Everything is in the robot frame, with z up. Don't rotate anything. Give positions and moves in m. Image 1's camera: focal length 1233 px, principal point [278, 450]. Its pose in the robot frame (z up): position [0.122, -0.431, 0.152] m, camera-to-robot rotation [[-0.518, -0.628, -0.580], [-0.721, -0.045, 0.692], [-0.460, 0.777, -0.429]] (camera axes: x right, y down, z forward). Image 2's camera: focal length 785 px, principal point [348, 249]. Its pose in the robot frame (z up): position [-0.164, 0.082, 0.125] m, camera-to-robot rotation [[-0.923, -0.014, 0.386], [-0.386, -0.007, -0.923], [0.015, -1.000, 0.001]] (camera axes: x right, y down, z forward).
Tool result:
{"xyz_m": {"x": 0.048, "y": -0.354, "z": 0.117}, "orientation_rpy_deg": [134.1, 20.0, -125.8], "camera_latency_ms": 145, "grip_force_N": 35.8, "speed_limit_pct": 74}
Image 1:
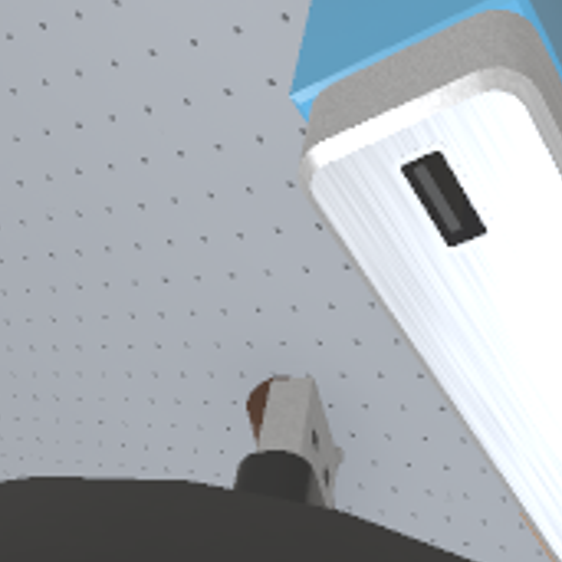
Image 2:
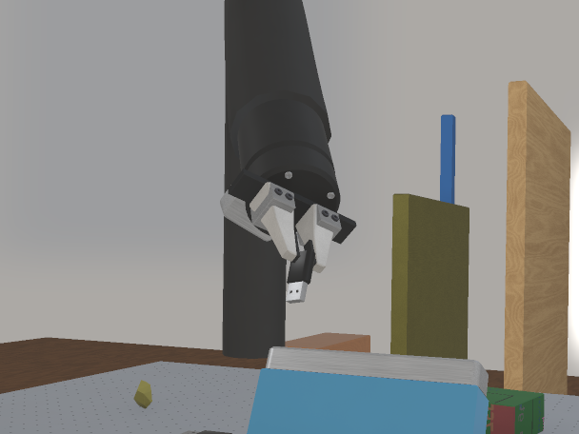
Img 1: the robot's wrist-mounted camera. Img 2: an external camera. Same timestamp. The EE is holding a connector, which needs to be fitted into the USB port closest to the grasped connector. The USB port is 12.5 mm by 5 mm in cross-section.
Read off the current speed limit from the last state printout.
74%

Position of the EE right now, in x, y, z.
{"x": 0.048, "y": -0.354, "z": 0.117}
